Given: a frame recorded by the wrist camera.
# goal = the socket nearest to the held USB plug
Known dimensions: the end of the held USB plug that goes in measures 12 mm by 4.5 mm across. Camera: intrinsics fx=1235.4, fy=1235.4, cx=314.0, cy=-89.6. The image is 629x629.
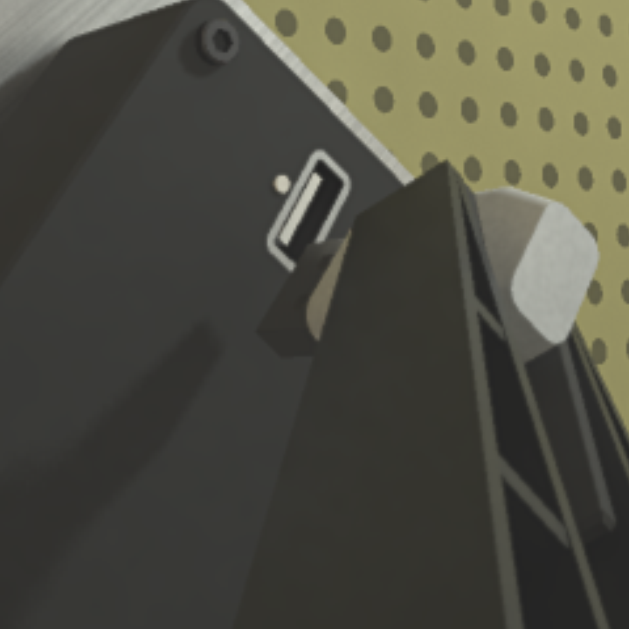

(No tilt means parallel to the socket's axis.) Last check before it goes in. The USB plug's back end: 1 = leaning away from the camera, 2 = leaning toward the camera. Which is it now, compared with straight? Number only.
2
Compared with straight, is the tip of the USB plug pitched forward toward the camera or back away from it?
The tip is pitched back away from the camera.
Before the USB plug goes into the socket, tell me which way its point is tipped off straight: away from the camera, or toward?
Away
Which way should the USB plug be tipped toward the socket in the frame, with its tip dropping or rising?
rising
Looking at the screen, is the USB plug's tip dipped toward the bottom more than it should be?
Yes
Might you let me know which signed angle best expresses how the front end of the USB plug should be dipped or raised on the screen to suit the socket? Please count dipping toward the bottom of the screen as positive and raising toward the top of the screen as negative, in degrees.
-3°
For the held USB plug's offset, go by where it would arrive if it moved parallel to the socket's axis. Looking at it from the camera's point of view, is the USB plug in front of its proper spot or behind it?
front
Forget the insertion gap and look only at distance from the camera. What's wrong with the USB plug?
Too close to the camera.
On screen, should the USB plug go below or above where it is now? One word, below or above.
above
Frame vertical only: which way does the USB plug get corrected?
Toward the top
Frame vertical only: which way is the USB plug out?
Toward the bottom
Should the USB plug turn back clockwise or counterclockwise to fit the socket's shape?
counterclockwise
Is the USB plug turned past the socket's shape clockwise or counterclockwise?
clockwise
